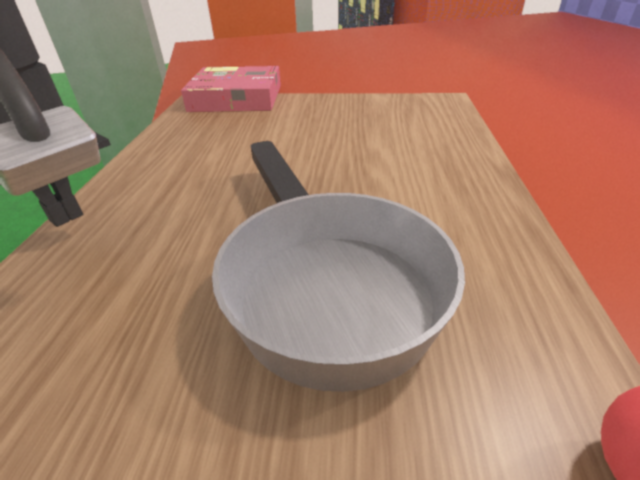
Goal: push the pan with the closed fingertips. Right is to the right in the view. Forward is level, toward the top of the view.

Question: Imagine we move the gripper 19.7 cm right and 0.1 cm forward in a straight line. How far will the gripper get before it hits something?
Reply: About 16.1 cm
